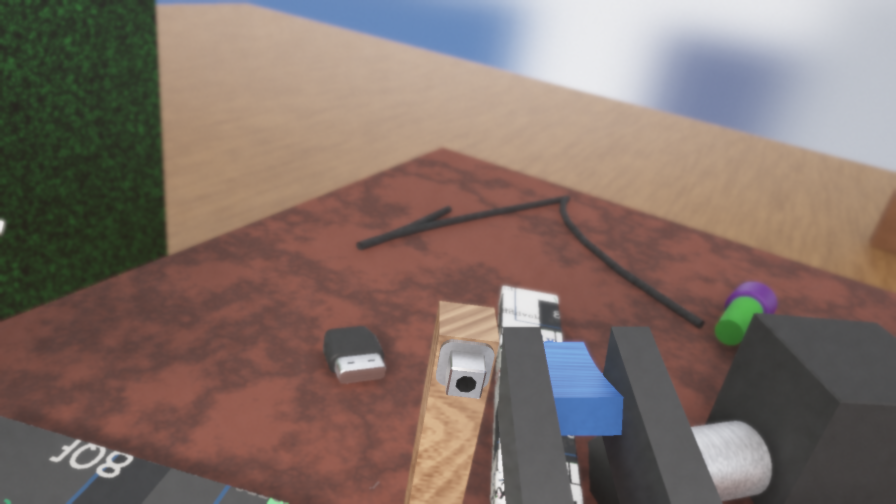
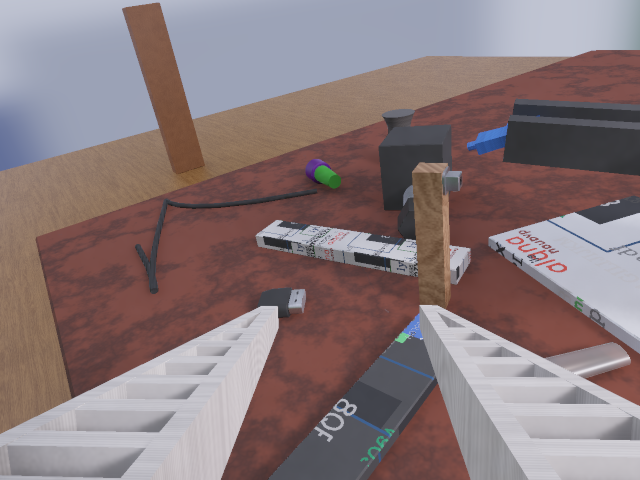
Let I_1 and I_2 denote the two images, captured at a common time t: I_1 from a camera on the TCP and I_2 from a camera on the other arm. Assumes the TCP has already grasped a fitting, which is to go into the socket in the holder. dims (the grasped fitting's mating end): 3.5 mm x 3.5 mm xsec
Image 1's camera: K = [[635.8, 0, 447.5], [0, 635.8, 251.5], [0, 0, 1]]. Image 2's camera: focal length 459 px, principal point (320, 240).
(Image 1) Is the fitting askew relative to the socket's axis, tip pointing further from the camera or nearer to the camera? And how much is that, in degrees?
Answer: 17 degrees further
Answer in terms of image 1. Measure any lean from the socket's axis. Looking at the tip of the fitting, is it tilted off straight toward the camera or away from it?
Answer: Away
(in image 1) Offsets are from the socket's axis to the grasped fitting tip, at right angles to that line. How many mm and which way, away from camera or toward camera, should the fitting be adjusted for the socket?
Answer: 6.0 mm away from the camera.
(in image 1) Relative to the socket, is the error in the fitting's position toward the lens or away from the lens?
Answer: Toward the lens
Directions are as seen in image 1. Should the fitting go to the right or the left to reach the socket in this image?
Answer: The left
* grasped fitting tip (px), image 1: (548, 349)
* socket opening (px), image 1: (466, 384)
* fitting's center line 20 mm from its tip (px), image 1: (569, 388)
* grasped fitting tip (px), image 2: (468, 146)
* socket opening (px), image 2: (460, 181)
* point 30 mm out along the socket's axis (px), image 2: (534, 183)
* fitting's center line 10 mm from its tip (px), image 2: (490, 140)
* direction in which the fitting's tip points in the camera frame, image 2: [-0.78, 0.15, 0.61]
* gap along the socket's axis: 0.7 mm
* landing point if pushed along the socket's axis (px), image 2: (466, 146)
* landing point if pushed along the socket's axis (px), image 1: (548, 347)
